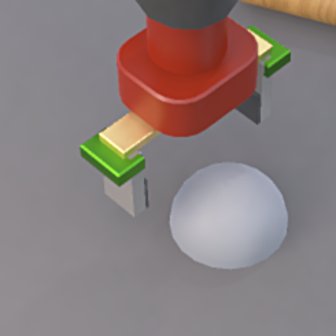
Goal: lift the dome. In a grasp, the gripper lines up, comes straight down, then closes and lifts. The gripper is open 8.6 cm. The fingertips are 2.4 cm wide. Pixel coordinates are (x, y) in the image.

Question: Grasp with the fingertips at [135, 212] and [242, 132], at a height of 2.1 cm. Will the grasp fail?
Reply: Yes.
